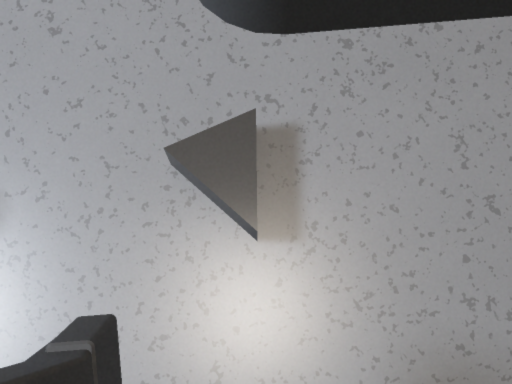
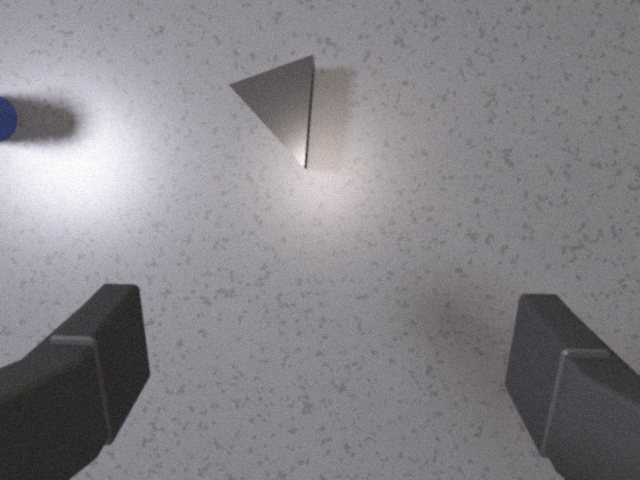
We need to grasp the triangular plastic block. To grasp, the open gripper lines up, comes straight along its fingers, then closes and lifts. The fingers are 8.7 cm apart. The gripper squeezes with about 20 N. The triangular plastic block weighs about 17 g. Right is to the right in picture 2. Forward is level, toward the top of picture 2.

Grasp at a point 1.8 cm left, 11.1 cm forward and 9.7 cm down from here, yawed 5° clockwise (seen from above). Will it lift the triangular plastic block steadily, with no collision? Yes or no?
No
